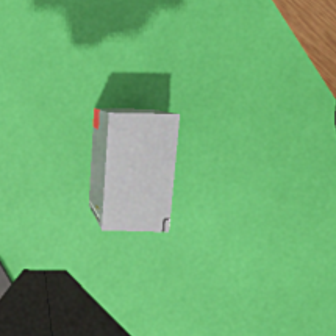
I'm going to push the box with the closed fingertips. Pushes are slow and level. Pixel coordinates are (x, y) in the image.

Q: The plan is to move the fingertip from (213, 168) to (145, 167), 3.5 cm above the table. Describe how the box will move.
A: It slides along with almost no turn.
